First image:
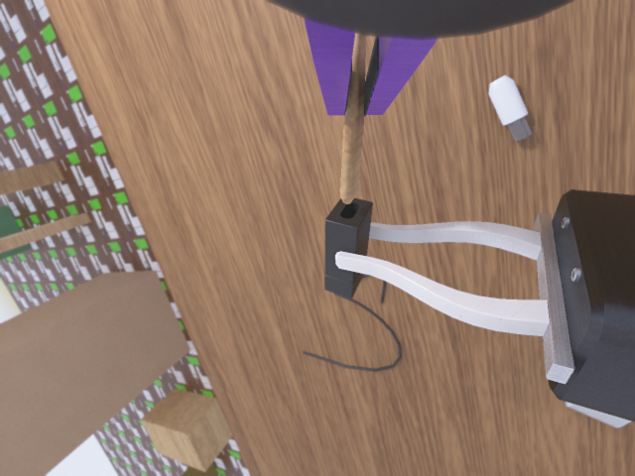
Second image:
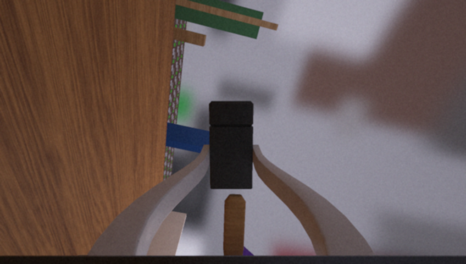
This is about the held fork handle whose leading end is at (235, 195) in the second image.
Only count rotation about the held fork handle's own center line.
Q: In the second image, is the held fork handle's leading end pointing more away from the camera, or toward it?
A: Toward

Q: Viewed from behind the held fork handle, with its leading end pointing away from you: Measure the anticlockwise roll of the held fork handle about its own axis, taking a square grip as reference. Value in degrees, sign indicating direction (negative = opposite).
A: -22
